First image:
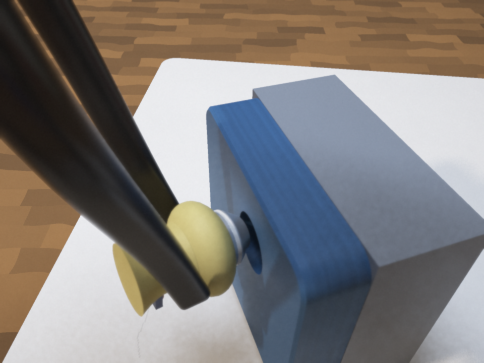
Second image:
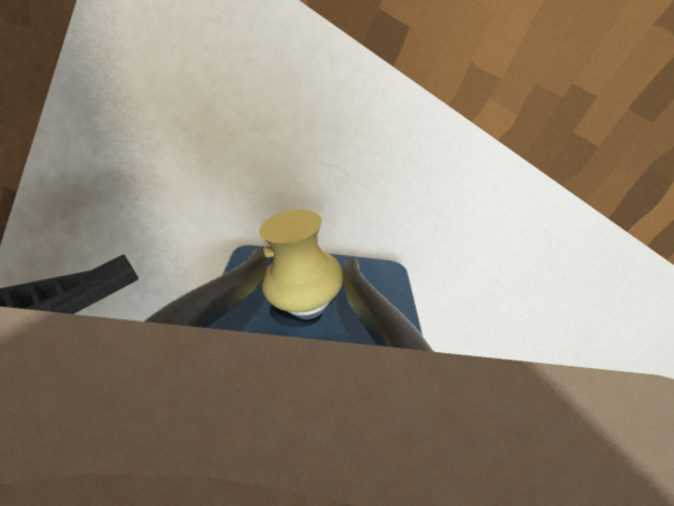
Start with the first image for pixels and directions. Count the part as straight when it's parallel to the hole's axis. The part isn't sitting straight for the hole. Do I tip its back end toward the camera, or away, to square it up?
Away
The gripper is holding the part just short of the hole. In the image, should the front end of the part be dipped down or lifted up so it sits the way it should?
down
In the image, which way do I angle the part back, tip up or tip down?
Tip down
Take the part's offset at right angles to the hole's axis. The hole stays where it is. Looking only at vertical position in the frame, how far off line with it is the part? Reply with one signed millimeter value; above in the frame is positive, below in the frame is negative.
+4.8 mm
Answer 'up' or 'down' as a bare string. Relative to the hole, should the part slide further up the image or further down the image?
down
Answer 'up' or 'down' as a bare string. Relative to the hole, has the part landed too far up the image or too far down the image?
up
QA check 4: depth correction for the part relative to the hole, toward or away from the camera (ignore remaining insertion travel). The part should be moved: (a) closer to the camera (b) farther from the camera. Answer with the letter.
a
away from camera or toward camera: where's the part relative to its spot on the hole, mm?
away from camera, 3.3 mm
